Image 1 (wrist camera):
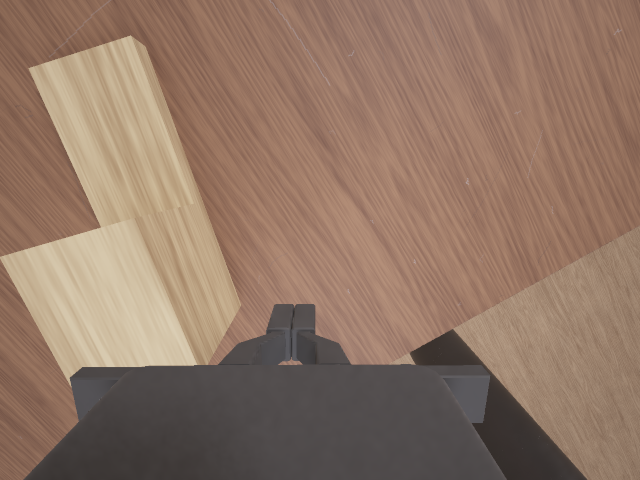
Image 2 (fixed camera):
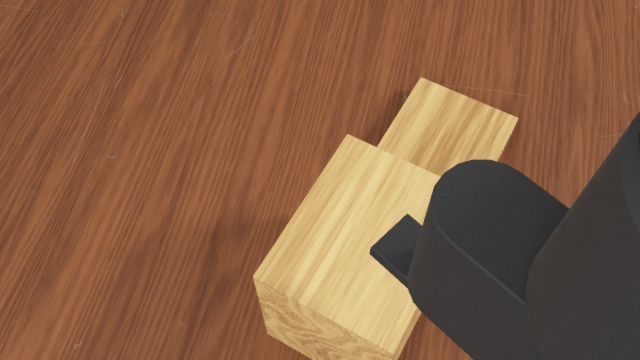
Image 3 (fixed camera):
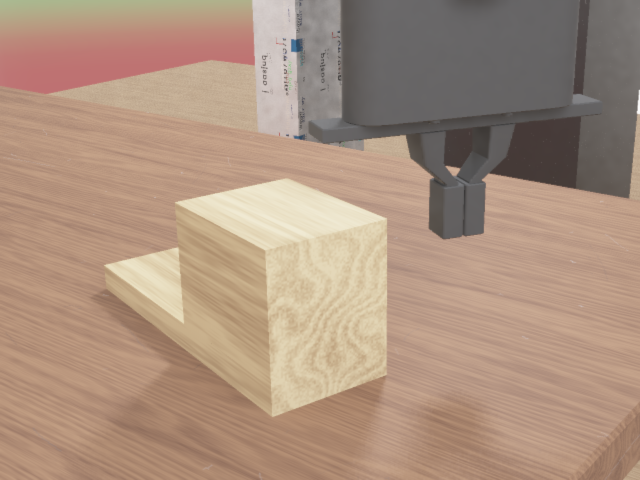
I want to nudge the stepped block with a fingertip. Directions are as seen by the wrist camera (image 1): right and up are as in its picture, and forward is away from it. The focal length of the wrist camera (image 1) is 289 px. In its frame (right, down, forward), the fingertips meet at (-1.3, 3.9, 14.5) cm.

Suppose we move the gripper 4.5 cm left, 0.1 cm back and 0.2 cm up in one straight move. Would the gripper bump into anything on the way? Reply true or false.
true

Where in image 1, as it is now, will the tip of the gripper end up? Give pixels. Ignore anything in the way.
(204, 314)

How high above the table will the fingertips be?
5.4 cm
